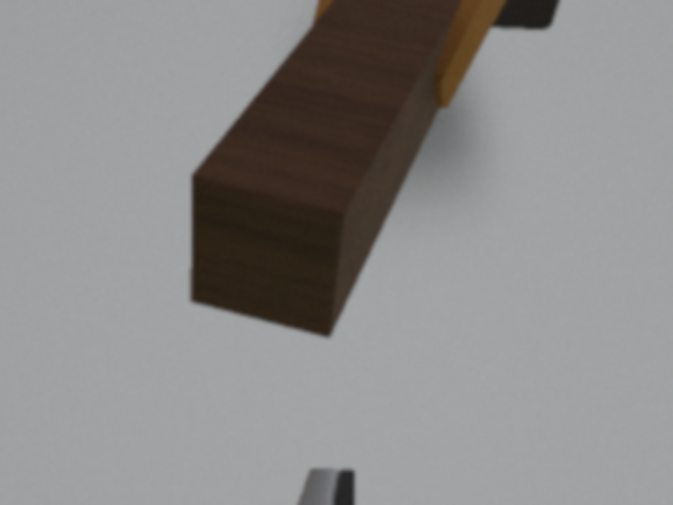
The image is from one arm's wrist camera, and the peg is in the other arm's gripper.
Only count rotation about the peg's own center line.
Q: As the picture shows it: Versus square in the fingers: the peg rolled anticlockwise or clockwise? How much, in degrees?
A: 12 degrees clockwise
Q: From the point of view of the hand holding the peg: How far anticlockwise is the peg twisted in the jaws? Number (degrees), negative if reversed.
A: 12
